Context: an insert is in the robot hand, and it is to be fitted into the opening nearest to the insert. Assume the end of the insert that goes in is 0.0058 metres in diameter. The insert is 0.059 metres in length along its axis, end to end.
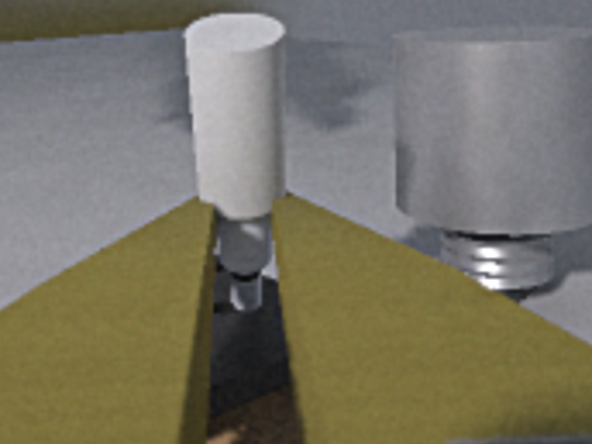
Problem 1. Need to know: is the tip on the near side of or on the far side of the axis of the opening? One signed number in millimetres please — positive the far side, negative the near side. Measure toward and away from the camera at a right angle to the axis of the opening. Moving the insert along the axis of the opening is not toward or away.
-0.1
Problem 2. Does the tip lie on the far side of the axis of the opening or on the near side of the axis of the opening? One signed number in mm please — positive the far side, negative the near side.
-0.1
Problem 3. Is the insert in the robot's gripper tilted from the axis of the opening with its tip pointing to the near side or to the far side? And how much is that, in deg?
Far side, 19°
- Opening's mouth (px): x=226, y=307
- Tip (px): x=247, y=301
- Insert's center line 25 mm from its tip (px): x=242, y=197
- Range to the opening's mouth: 17.2 cm
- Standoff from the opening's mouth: 1.1 mm
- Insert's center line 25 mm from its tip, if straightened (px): x=242, y=179
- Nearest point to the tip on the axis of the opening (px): x=226, y=302
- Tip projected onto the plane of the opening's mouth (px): x=247, y=306
